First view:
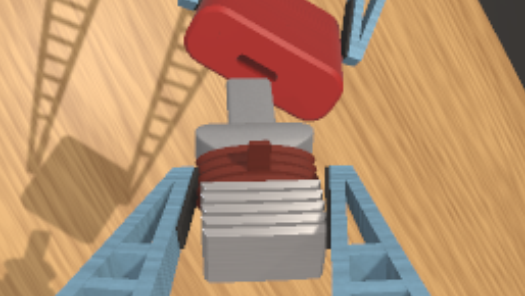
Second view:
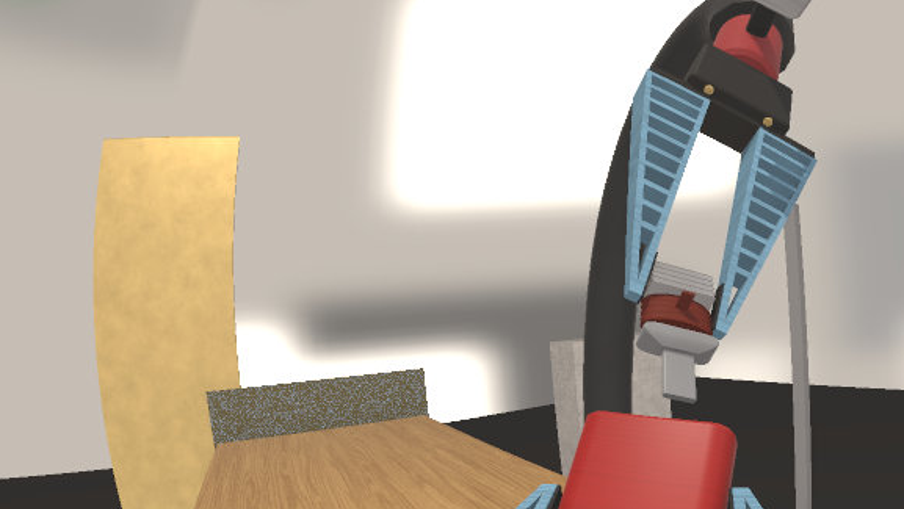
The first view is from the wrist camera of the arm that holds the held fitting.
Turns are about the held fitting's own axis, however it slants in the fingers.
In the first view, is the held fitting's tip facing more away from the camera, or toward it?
away
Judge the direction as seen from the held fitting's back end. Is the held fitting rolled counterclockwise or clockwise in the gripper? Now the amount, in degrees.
clockwise, 6.7°
